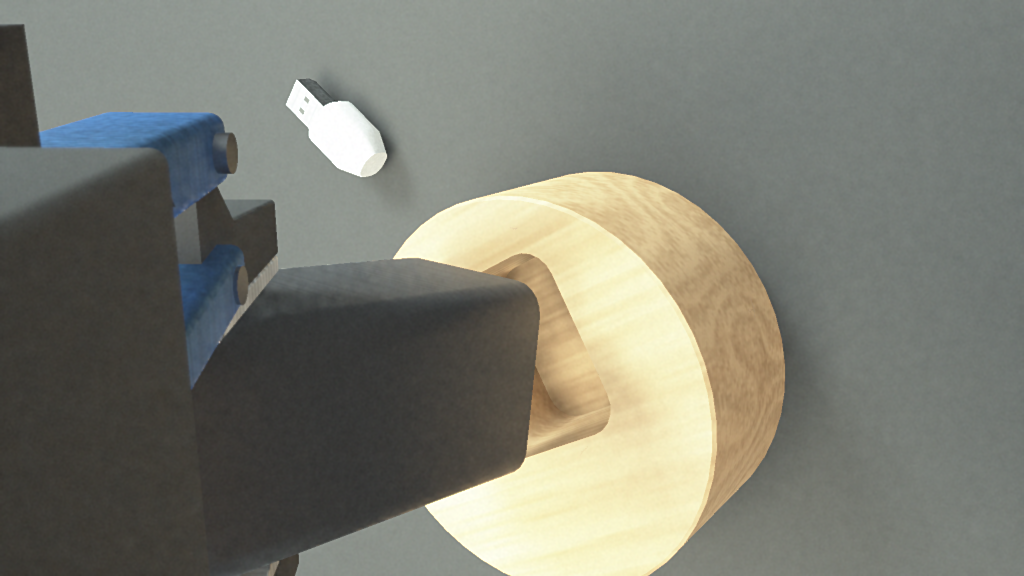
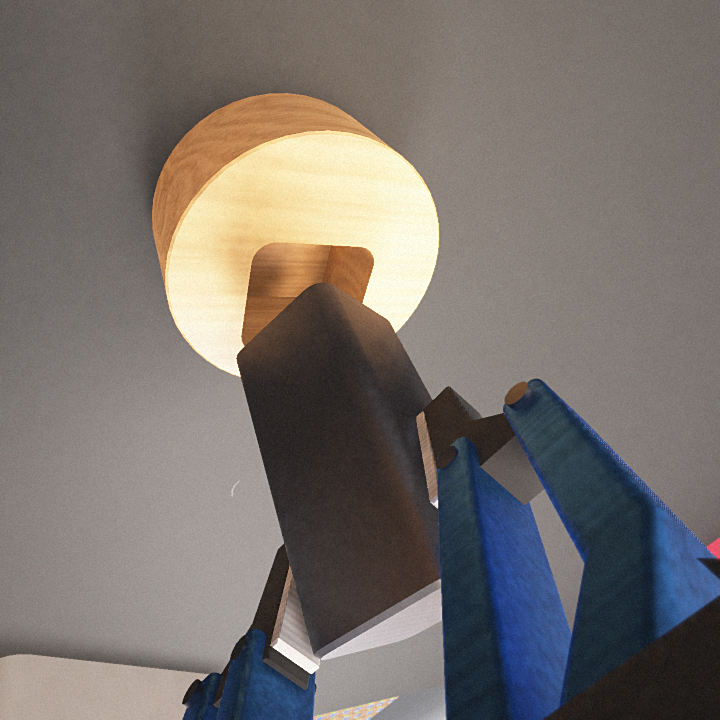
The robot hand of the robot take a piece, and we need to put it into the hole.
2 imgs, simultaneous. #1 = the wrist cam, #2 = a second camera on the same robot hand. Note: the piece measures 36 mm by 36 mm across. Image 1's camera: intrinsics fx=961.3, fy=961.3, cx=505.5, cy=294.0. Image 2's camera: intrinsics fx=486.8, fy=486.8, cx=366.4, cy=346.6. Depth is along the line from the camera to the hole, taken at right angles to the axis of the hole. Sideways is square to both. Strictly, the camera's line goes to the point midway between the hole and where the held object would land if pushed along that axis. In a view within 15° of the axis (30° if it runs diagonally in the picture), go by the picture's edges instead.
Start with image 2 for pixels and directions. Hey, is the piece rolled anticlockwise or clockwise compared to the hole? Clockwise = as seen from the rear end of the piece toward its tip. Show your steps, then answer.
Across its tip, its midline runs from [277, 374] to [358, 303]
Matched to the hole, that would run from [302, 377] to [331, 296]
So it's rolled about 31° clockwise
Answer: clockwise
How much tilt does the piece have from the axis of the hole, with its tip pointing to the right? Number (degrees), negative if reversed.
5
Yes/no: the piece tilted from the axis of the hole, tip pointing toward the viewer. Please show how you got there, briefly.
Tip at [316, 340]
50 mm back along its center line: [379, 497]
If it were straight, that would be at [390, 478]
The difference has a component of 13.3 px away from the viewer
At about 2.15 px/mm, that's 13.3 / 2.15 = 6.2 mm
Its rear end leans asin(6.2 / 50) = 7° that way, so its tip points toward the viewer
Answer: yes
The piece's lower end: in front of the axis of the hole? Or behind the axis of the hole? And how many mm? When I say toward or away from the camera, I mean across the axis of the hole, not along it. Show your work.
Image 2: tip at [316, 340], hole at [308, 300]
Image 1: tip at [461, 361], hole at [508, 364]
Let g be the gap along the axis, d the offset away from image 2's camera, and s the offset to the right in image 2
s ≈ -3.6 mm
In image 2 it looks 11.0 mm out along the axis: 0.63 g + 0.78 d + 0.01 s = 11.0
In image 1 it looks -4.4 mm across the axis (down is positive): -0.85 d + 0.52 s = -4.4
Solving: g = 13.8 mm, d = 3.0 mm
Answer: behind, 3.0 mm
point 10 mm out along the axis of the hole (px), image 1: [478, 379]
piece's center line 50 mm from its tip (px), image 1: [238, 410]
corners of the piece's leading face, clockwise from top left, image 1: [404, 258], [541, 290], [523, 472], [392, 422]
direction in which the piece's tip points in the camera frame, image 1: [0.63, -0.09, 0.77]
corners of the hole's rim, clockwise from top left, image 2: [254, 240], [379, 247], [349, 346], [238, 352]
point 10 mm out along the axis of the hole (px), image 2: [319, 319]
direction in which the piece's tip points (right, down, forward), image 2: [-0.35, -0.73, 0.59]
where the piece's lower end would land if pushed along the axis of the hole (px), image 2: [301, 313]
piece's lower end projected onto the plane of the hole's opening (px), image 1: [503, 341]
